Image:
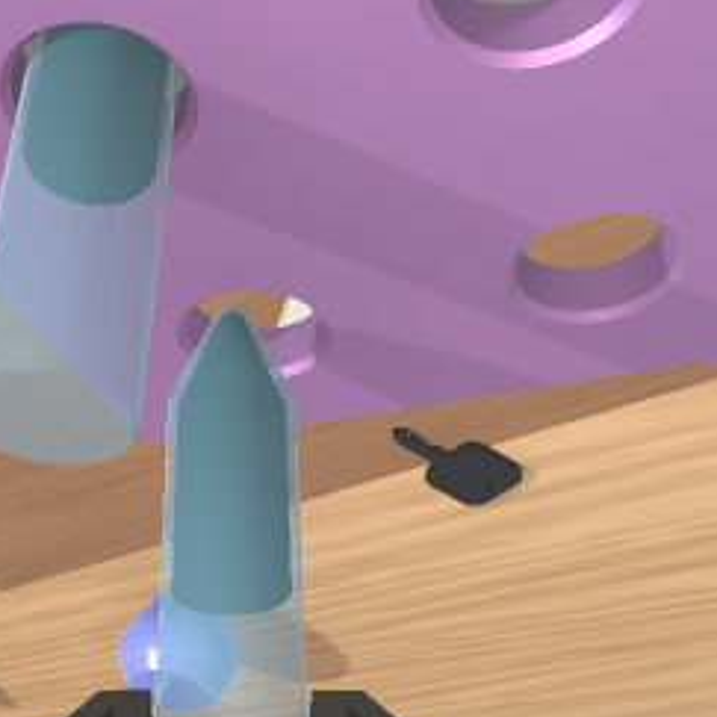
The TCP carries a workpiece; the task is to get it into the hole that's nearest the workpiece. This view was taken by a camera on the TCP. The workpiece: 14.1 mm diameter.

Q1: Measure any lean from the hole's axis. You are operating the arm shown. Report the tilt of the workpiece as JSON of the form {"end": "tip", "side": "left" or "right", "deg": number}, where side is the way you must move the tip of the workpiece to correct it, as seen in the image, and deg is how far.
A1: {"end": "tip", "side": "right", "deg": 3}
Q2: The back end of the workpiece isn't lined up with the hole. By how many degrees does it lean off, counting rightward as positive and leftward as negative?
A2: +3°
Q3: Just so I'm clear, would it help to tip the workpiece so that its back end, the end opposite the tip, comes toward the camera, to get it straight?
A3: No
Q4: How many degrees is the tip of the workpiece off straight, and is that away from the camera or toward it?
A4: 2°, away from the camera
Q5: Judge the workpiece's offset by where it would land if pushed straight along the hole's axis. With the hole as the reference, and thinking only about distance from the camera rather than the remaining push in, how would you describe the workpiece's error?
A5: Closer to the camera than the target
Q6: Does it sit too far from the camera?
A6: No.
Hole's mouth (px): [253, 337]
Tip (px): [232, 314]
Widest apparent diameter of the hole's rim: 138 px
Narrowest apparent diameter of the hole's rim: 79 px
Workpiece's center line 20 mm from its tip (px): [231, 462]
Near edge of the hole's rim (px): [257, 296]
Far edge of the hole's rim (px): [251, 375]
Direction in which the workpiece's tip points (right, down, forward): [0.01, -0.84, 0.54]
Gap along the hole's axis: 0.3 mm
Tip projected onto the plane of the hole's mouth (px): [232, 312]
